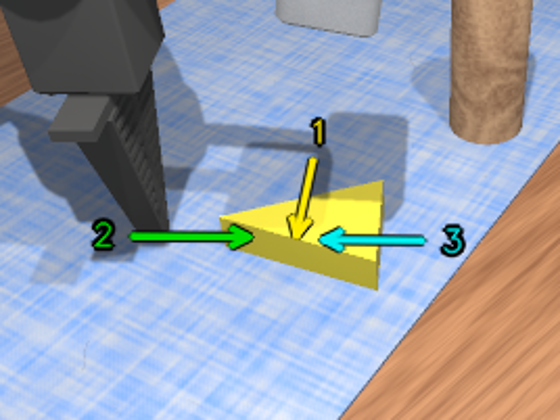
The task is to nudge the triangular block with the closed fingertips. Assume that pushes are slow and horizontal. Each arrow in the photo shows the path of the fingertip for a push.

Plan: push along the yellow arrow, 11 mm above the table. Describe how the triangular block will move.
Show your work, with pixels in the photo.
The push goes from (313, 160) to (296, 235).
In the photo, it goes mostly down.
The center of mass is at (327, 233).
The push's line passes left of the center of mass.
Pushing down, left of the center of mass, turns it counterclockwise.
Answer: It slides, and turns counterclockwise by about 30° (seen from above).
